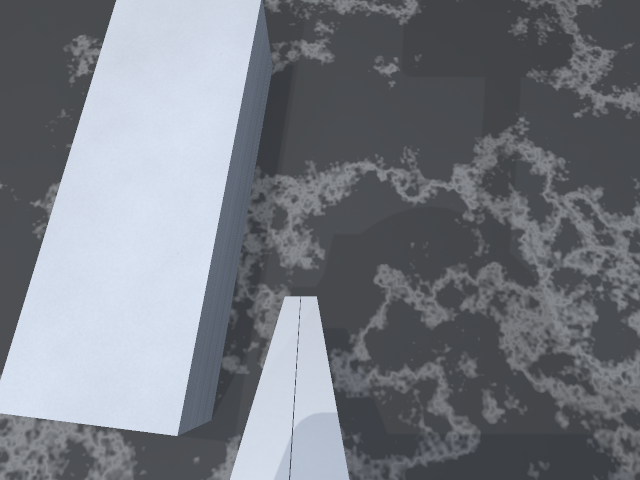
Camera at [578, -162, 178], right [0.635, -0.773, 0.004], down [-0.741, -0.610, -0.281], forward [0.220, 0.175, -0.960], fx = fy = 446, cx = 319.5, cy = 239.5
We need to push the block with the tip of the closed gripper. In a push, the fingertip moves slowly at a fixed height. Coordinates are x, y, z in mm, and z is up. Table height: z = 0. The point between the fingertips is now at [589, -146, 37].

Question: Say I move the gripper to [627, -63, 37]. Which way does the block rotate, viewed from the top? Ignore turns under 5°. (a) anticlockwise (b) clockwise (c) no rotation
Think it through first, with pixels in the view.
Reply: The push goes from [301, 310] to [193, 84].
In the view, it goes mostly up.
The center of mass is at [166, 197]. Projected to the push's height, it's at [151, 180].
The push's line passes right of the center of mass.
Pushing up, right of the center of mass, turns it counterclockwise.
Answer: a

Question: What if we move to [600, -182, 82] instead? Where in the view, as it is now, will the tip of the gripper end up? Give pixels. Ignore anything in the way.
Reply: [455, 348]
